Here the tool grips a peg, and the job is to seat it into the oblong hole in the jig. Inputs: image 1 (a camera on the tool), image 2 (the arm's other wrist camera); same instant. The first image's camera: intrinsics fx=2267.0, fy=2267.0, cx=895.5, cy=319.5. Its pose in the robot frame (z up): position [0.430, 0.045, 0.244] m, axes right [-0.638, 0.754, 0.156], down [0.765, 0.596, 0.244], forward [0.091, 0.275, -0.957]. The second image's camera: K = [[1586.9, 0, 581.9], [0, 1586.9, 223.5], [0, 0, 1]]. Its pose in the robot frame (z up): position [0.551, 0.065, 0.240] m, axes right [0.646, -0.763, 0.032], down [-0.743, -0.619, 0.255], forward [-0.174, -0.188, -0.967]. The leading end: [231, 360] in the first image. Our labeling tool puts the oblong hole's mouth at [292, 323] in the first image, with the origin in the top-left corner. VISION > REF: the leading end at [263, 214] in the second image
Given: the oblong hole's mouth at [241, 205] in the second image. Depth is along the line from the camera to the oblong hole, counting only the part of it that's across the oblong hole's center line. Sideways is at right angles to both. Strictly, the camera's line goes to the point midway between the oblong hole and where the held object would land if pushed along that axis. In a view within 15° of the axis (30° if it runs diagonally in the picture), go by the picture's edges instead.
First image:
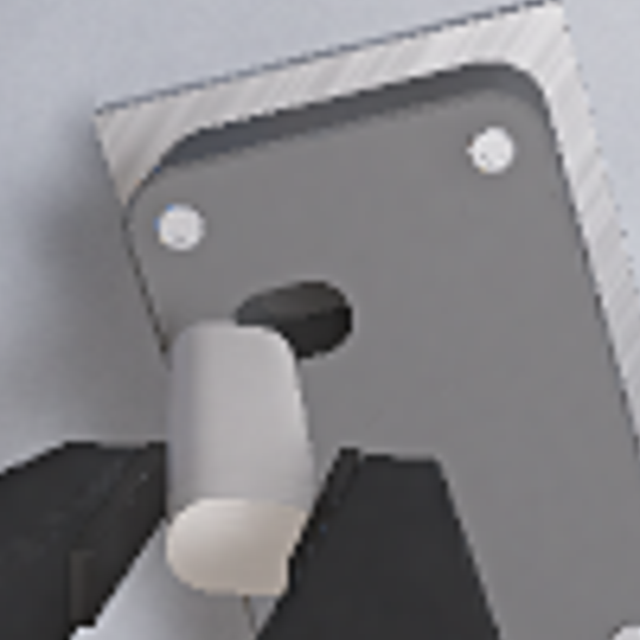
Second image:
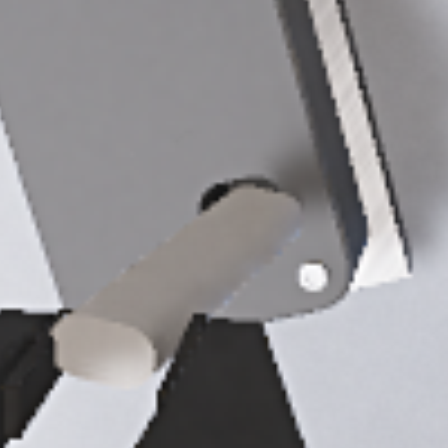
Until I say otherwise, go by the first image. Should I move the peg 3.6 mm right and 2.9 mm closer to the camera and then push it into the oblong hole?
Not yet. Swing the peg's back end 7° left and 4° farther from the camera, pivoting on its leading end. Roll it 24° counterclockwise, as seen from its back end. Then make that move, and guide it straight in.
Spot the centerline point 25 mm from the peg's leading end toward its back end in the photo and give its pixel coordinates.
[238, 437]
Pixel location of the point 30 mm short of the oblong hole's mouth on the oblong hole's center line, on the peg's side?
[255, 413]
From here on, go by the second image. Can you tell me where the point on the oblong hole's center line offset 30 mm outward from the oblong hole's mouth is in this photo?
[196, 268]
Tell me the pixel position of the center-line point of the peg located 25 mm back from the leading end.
[198, 270]
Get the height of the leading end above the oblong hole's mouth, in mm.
8.9
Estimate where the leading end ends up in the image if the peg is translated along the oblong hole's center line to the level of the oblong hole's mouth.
[274, 198]
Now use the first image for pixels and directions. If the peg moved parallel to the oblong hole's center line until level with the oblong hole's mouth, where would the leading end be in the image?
[243, 336]
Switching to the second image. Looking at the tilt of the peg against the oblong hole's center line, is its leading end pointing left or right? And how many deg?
8° right
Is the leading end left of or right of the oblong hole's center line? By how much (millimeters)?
4.5 mm right
